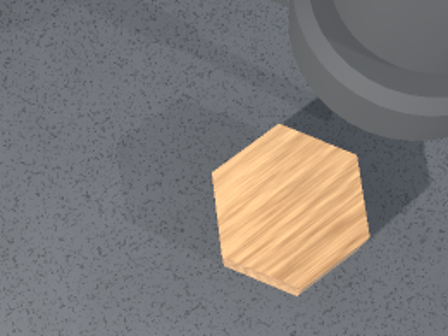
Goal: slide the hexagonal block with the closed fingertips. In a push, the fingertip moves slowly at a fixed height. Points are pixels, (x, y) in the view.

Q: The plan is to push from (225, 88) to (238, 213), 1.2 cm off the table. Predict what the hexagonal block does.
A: It slides, and turns counterclockwise by about 30° (seen from above).
